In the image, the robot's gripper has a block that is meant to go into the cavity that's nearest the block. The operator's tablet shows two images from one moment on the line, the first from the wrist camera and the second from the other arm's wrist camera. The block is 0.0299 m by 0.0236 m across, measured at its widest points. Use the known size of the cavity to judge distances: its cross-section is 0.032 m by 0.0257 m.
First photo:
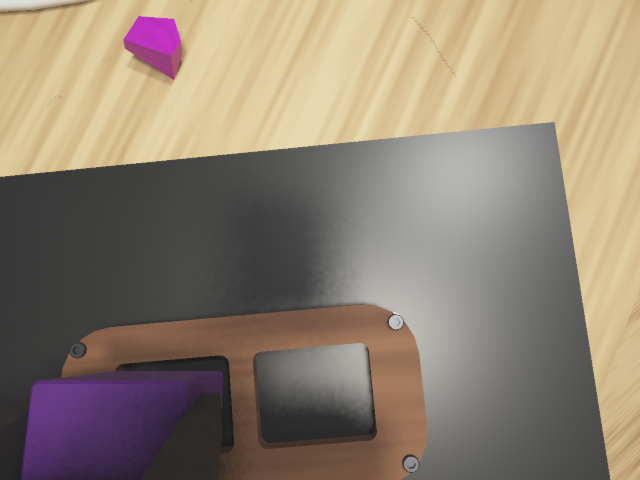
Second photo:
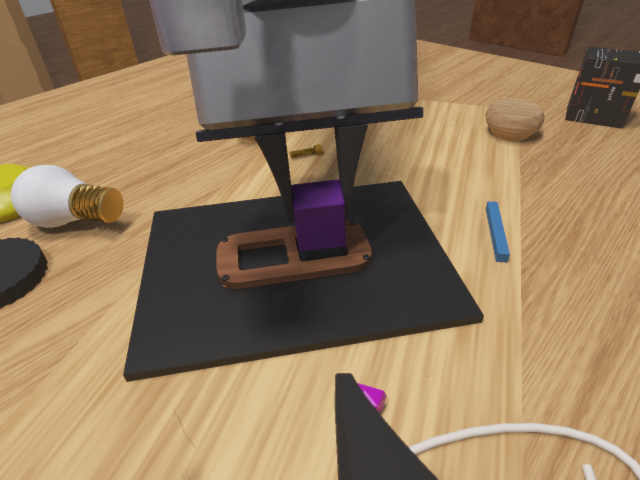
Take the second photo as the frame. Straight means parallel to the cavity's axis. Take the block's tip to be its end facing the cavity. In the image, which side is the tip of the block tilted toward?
Right

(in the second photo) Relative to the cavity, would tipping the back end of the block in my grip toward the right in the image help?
Yes

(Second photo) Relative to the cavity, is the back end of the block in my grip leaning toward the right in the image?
No

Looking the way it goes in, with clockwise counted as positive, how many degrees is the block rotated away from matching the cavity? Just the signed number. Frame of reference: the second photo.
+5

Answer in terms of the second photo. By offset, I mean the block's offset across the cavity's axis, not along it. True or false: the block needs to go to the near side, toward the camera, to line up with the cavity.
True

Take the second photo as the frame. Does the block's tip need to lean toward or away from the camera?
It needs to lean toward the camera.
